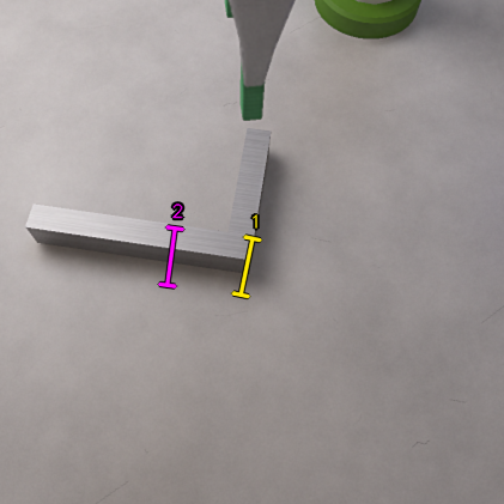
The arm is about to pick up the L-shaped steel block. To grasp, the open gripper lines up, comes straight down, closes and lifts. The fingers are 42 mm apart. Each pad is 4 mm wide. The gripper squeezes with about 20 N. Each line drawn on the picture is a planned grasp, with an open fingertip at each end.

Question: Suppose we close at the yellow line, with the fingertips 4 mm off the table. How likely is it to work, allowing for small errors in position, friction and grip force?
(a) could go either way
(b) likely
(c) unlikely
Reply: c
